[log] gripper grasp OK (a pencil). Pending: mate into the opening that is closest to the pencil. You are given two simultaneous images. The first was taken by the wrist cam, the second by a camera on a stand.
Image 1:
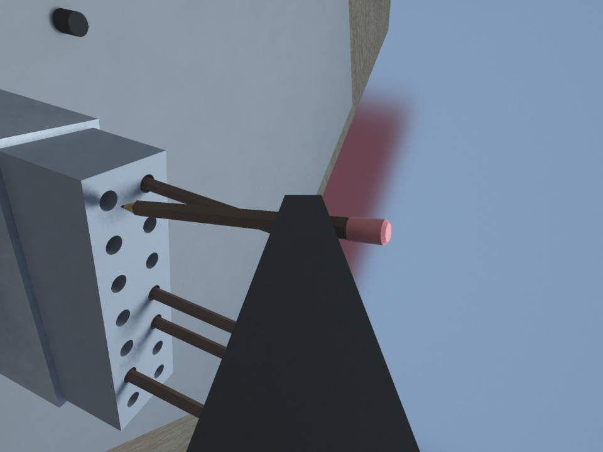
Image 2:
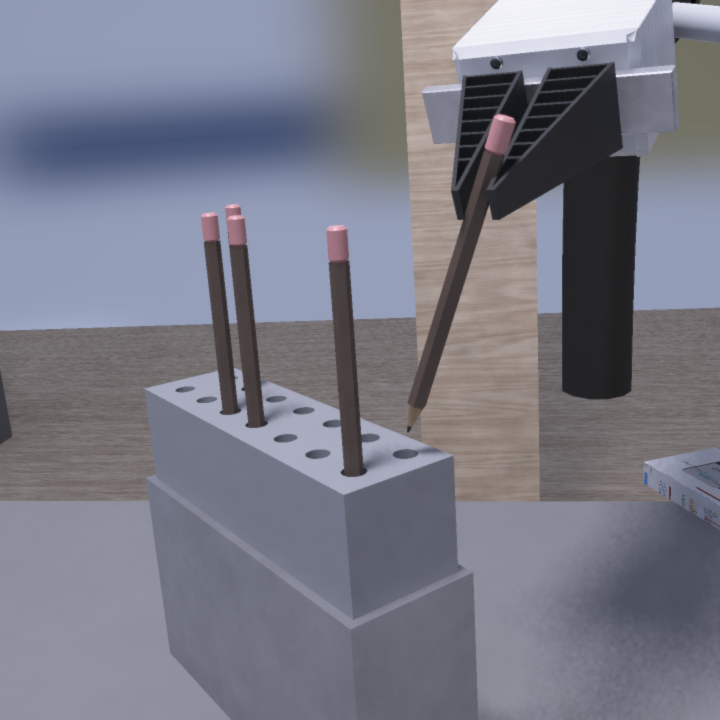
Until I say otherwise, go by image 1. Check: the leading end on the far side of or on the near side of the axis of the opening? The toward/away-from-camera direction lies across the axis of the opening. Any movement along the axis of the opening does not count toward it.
near side
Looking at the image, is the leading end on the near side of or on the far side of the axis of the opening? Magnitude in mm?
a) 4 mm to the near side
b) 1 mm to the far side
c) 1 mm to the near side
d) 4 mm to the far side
c
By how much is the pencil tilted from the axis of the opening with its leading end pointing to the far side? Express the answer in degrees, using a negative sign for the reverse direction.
18
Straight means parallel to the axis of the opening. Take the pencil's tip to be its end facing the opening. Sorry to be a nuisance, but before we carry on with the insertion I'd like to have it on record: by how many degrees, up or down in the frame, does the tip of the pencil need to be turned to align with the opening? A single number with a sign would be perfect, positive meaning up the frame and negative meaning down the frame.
+9°
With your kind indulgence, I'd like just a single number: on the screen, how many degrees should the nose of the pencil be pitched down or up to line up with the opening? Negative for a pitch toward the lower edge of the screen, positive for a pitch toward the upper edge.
+9°
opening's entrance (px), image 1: (108, 200)
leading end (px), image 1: (121, 206)
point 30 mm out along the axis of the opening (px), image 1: (163, 221)
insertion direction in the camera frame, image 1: [-0.92, -0.31, 0.25]
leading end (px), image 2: (407, 432)
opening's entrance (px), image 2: (405, 453)
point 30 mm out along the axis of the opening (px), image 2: (401, 379)
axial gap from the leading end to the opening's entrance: 9 mm
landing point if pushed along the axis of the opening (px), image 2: (409, 453)
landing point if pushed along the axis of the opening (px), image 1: (106, 200)
